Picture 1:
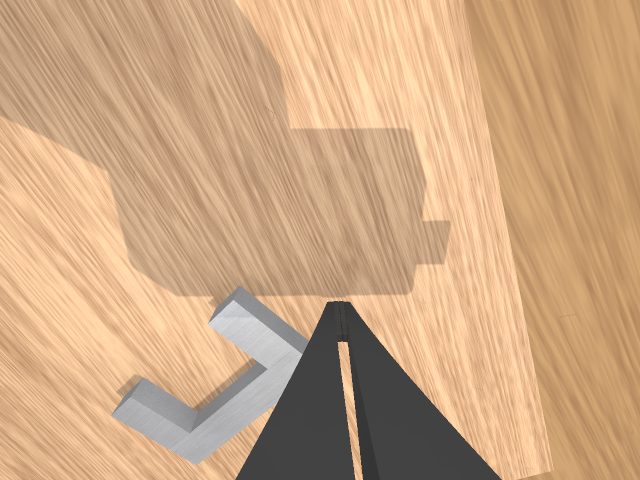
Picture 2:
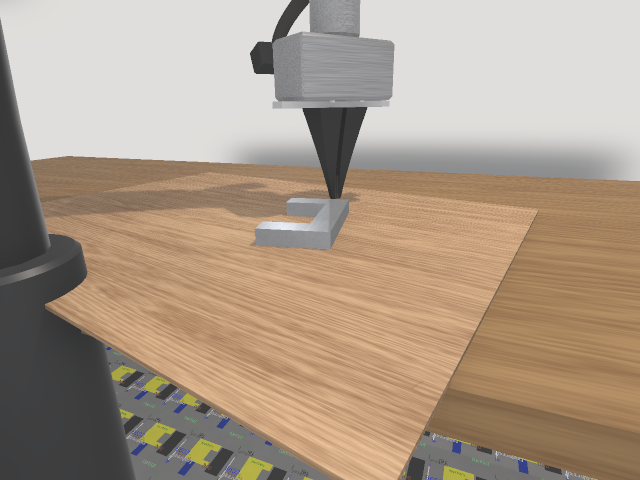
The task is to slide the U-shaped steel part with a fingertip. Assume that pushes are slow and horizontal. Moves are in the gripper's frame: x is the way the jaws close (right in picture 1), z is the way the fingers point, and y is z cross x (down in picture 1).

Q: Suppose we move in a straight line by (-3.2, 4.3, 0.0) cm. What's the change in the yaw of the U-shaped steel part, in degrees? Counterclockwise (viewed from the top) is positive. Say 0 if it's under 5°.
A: -6
